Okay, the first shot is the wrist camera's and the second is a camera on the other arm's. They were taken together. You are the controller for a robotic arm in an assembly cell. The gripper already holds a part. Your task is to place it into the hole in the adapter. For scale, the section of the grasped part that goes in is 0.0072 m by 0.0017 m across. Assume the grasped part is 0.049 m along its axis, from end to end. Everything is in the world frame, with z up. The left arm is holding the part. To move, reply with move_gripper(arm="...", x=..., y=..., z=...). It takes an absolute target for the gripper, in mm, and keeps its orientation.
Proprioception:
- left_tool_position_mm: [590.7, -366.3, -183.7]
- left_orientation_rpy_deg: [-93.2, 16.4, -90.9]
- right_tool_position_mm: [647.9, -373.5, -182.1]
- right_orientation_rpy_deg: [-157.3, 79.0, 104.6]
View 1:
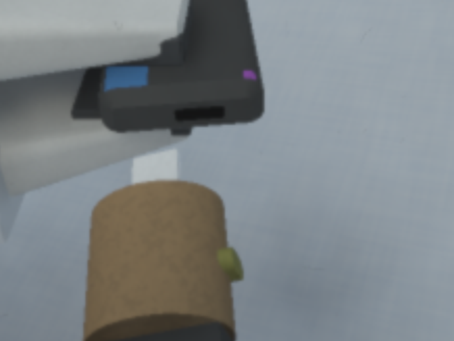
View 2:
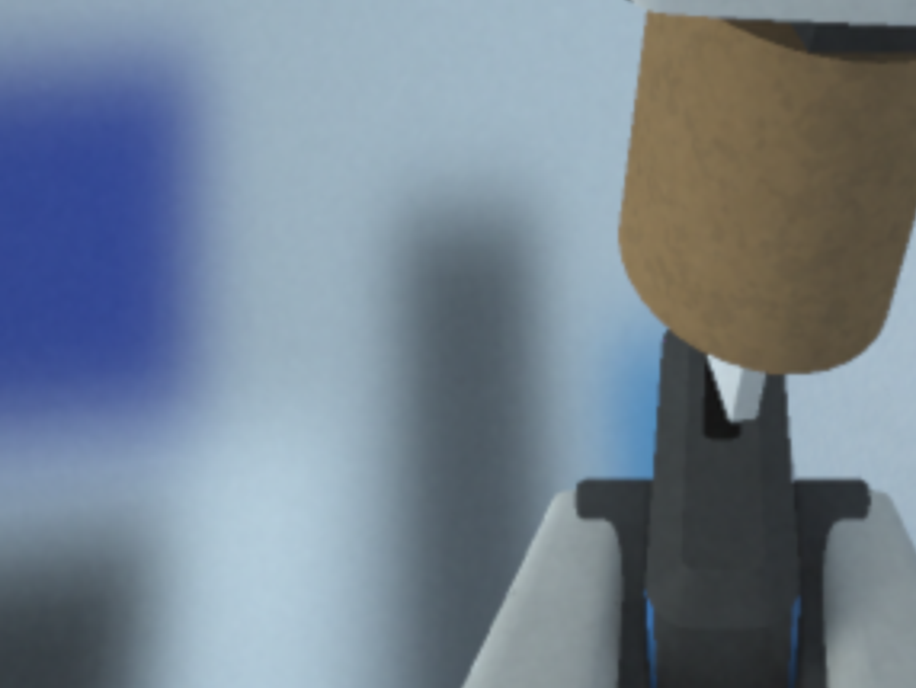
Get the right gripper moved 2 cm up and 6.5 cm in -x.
move_gripper(arm="right", x=582.9, y=-373.5, z=-162.1)
